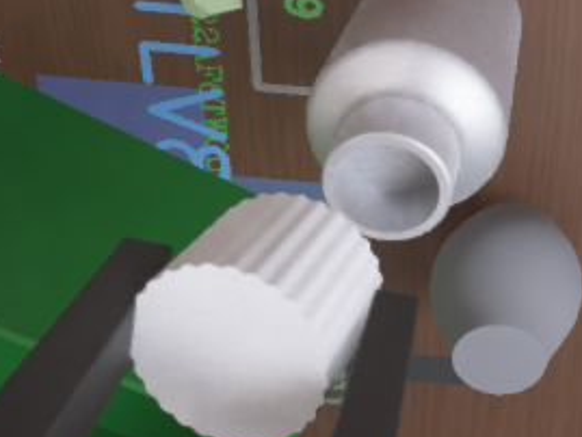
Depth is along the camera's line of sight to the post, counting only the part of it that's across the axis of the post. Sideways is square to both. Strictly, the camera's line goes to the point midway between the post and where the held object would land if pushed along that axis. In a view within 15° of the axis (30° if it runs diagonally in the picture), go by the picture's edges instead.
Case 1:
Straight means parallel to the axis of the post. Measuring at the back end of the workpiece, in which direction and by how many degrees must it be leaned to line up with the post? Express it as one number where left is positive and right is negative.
-11°
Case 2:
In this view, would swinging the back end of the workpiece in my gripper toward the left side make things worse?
Yes
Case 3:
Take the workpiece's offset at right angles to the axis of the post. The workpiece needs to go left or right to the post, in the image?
Right
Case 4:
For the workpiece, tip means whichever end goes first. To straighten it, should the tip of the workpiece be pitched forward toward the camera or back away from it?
The tip should be pitched forward toward the camera.
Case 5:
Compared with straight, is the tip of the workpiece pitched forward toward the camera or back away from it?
The tip is pitched back away from the camera.
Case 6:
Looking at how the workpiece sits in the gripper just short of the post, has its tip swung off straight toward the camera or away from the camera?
Its tip has swung 5° away from the camera.
